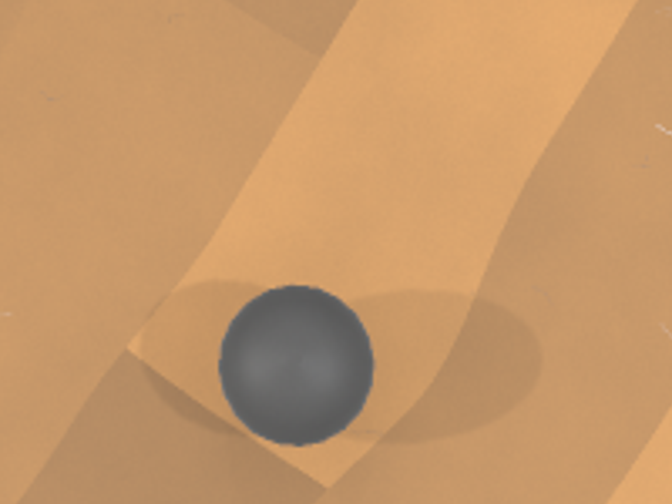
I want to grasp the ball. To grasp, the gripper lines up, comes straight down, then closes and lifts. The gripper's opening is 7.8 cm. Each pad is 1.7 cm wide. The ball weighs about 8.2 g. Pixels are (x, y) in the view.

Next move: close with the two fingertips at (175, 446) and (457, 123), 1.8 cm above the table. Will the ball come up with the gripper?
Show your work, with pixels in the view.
Way in: clear.
The fingers overlap it by 1.2 cm from their tips.
Width at the pads: 2.8 cm
Once gripped, the pads press on it about 10° from head-on.
Weight: about 8.2 g
Center of mass: (296, 367), 0.6 cm horizontally from the middle of where it's gripped
The pads can hold that.
Answer: Yes.
